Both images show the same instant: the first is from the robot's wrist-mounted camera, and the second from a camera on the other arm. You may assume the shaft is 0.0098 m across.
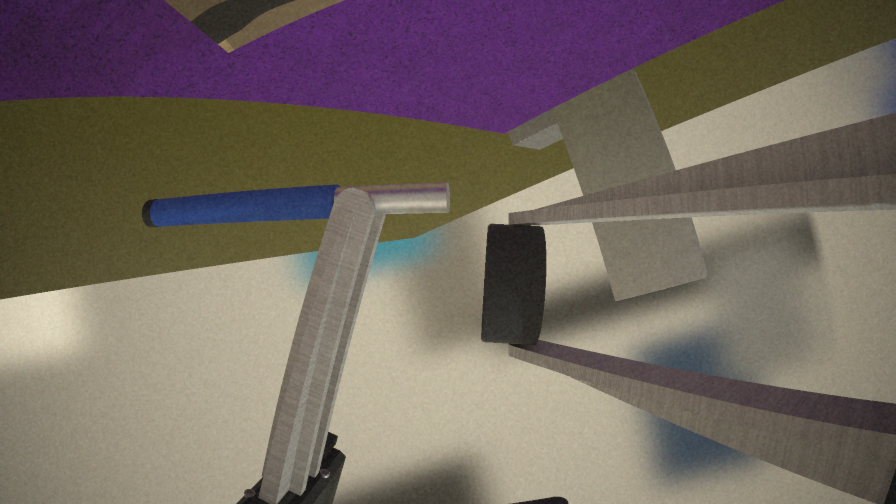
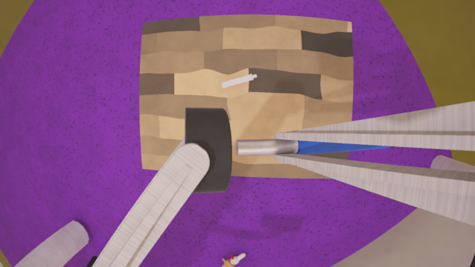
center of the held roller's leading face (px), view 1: (484, 282)
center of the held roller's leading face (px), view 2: (223, 150)
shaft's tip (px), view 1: (448, 197)
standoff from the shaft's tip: 11 mm
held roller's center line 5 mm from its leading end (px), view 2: (212, 150)
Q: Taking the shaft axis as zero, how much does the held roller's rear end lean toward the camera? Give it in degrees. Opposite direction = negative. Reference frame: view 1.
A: -1
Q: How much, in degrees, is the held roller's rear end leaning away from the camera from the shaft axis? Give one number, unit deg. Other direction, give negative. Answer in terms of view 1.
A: 1
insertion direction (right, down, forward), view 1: [-0.99, 0.01, 0.13]
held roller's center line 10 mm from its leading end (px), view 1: (515, 284)
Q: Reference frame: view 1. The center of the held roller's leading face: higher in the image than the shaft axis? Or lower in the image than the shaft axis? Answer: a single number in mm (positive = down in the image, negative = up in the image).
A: 28
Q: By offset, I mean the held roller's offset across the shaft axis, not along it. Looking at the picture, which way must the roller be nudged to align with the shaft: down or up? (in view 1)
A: Up
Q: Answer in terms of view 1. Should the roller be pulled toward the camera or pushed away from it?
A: pulled
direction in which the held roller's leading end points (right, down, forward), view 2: [0.97, 0.00, 0.24]
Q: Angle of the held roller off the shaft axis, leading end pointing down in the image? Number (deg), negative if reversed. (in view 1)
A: -4
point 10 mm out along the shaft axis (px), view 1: (479, 196)
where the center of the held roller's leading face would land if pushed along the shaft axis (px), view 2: (247, 149)
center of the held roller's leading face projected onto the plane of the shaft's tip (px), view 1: (450, 282)
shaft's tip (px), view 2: (236, 147)
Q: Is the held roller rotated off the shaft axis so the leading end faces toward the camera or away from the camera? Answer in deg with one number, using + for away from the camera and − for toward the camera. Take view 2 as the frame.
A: 4
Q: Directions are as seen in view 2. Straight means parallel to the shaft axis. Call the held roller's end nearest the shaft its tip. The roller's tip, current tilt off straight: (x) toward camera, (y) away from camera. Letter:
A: y
